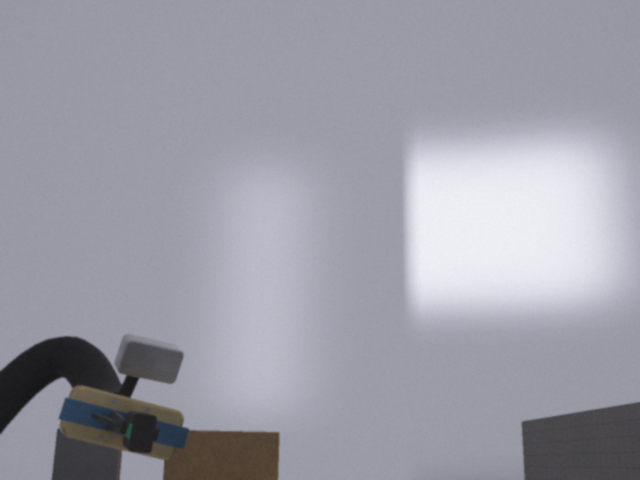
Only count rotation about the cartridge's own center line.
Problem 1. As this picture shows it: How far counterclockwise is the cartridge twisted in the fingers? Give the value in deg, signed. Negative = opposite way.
+7.2
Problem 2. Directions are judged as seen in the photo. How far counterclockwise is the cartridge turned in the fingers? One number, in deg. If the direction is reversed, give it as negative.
+7.2
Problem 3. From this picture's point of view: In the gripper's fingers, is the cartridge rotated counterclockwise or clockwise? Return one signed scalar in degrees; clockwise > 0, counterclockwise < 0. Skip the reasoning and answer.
-7.2
